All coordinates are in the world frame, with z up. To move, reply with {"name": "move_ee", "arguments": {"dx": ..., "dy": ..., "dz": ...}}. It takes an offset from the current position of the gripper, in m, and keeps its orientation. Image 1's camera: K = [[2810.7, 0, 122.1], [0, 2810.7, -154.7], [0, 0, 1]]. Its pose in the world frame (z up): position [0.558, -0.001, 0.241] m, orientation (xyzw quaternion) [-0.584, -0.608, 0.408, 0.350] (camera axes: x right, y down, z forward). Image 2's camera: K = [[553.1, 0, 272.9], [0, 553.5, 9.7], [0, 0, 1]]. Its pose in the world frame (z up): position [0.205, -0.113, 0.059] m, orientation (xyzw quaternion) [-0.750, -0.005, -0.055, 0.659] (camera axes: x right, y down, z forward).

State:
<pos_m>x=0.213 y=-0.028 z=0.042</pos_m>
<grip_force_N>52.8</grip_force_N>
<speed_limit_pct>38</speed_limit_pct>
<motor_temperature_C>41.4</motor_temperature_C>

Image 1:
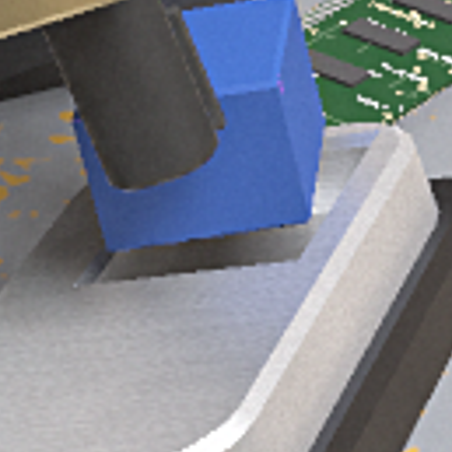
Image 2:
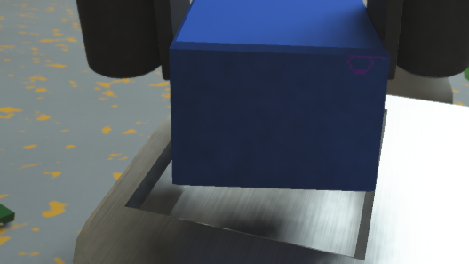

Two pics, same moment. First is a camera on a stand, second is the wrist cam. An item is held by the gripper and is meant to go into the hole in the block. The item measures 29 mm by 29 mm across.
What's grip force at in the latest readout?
52.8 N
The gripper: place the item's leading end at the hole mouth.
{"name": "move_ee", "arguments": {"dx": 0.000, "dy": 0.001, "dz": -0.003}}
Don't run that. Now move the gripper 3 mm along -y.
{"name": "move_ee", "arguments": {"dx": 0.000, "dy": -0.003, "dz": 0.000}}
